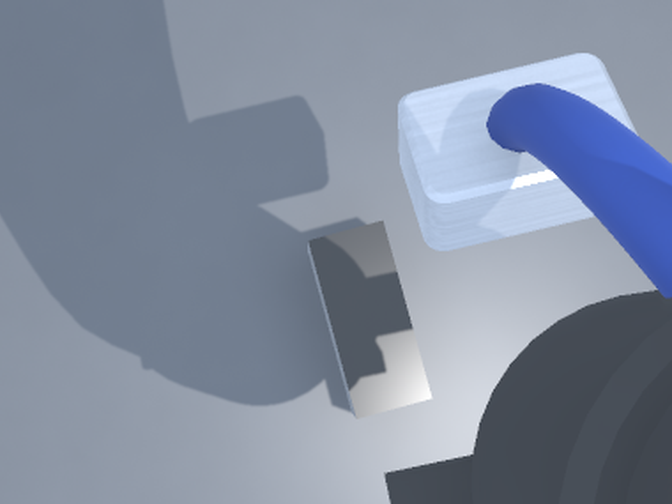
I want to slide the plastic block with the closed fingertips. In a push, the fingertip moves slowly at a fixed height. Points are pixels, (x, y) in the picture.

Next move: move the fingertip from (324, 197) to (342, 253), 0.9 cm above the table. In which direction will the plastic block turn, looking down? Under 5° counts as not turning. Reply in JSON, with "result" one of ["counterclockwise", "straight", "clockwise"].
{"result": "straight"}

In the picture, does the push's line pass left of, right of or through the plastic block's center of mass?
Through it

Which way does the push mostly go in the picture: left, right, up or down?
down
